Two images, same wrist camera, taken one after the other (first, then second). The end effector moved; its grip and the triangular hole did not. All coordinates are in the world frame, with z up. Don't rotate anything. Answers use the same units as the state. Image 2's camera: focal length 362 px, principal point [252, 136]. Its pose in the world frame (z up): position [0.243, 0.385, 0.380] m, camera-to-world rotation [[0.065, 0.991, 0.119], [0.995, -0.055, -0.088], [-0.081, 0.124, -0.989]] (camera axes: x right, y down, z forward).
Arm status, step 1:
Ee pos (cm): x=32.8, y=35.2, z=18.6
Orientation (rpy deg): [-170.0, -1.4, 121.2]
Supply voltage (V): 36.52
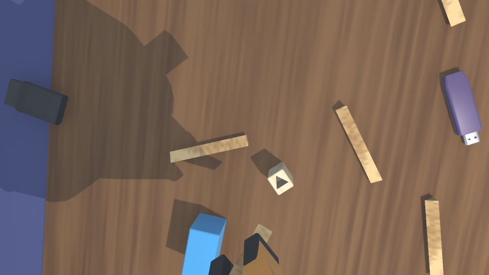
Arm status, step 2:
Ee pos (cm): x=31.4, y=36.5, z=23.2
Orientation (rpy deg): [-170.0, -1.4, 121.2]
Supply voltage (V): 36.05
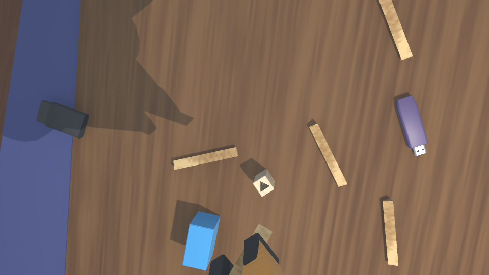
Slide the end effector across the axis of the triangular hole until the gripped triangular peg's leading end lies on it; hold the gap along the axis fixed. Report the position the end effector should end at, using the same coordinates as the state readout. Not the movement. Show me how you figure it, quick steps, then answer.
Now at x=31.4, y=36.5, z=23.2
Move by x=-0.1, y=-0.4, z=0.0
x: 31.4 - 0.1 = 31.3
y: 36.5 - 0.4 = 36.1
z: 23.2 + 0.0 = 23.2
Answer: x=31.3, y=36.1, z=23.2
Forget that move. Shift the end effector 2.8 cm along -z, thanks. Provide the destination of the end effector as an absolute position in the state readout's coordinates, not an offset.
x=31.4, y=36.5, z=20.4
